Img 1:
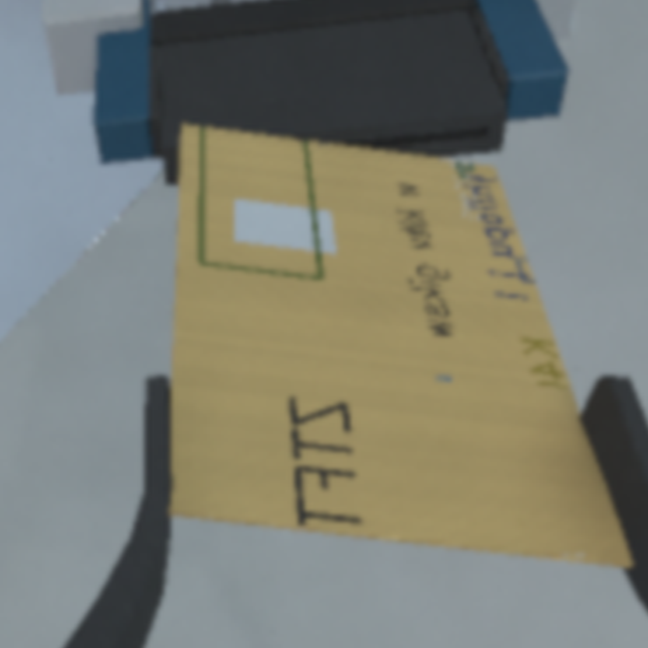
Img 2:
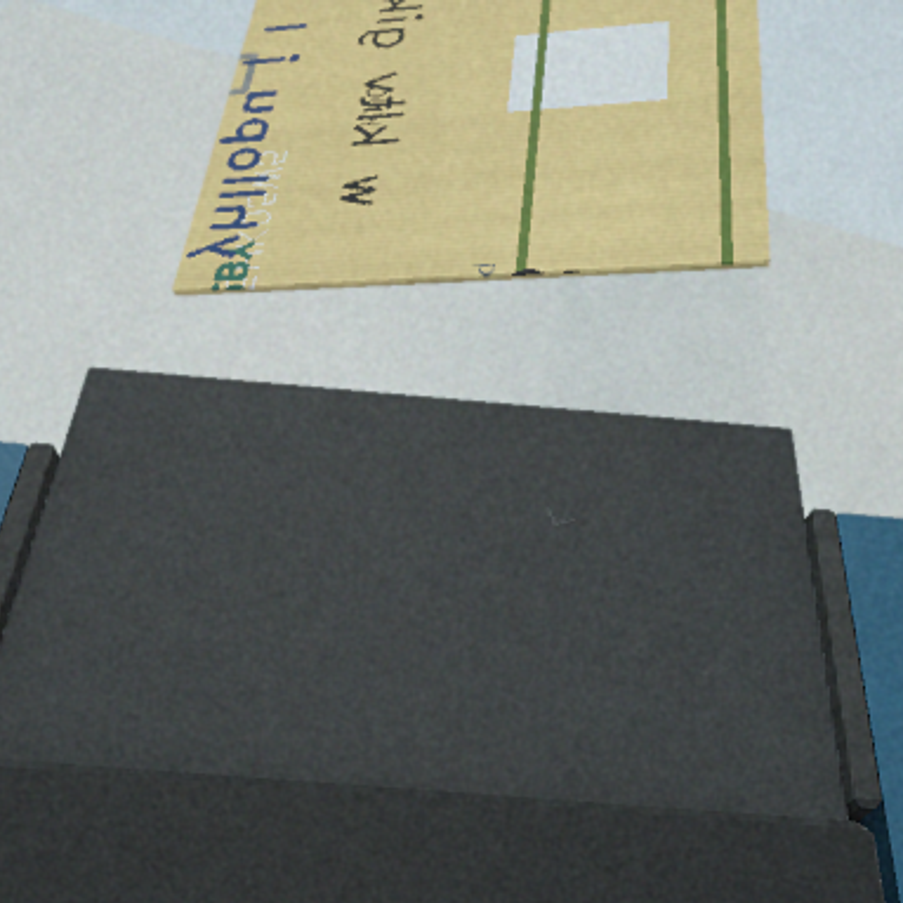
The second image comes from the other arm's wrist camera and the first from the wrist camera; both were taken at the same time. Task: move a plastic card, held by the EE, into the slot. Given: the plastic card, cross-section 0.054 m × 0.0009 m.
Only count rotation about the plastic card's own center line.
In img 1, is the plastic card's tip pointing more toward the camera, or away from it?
Away
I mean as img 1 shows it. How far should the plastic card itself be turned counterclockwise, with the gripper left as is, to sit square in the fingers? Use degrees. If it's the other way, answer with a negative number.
+7
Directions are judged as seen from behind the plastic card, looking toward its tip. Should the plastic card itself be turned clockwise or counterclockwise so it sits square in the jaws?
Counterclockwise
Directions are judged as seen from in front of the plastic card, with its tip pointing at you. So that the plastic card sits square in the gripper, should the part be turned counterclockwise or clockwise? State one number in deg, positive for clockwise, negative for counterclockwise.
+7
